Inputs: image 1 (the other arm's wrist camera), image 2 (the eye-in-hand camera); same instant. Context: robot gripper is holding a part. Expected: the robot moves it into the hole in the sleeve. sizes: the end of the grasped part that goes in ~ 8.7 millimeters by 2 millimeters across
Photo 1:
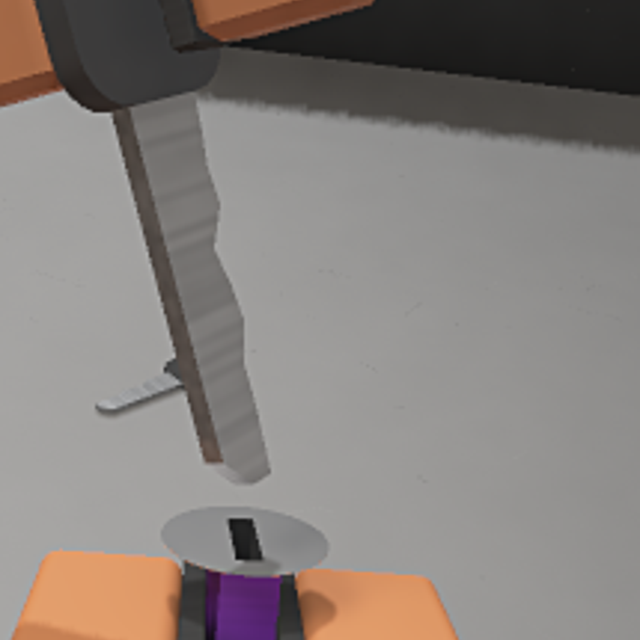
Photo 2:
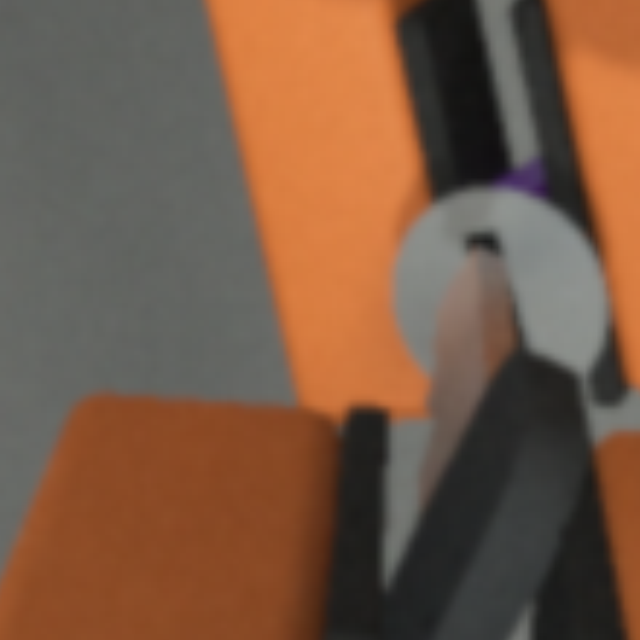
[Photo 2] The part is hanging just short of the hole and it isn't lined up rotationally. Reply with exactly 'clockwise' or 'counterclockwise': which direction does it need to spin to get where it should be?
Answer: counterclockwise

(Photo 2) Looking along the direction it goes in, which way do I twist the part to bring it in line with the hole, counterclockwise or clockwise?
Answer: Twist it 42° counterclockwise.

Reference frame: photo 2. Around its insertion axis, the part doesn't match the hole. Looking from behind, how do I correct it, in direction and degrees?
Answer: Counter-clockwise by 42°

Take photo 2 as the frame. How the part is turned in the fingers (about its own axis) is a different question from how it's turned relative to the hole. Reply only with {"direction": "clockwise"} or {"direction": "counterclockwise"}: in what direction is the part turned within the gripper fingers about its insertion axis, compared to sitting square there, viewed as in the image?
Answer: {"direction": "clockwise"}

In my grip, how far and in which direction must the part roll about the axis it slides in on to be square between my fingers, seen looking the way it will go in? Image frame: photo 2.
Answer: 22° counterclockwise

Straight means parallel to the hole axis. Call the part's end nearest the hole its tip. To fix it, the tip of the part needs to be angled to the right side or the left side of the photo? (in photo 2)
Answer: It needs to be angled to the right side.

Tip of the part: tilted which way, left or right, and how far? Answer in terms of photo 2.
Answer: 19° to the left

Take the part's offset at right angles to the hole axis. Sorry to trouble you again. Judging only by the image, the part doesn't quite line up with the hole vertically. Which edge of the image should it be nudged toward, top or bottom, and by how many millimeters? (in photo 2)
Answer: Bottom, 1.4 mm

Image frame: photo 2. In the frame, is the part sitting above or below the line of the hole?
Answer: Above
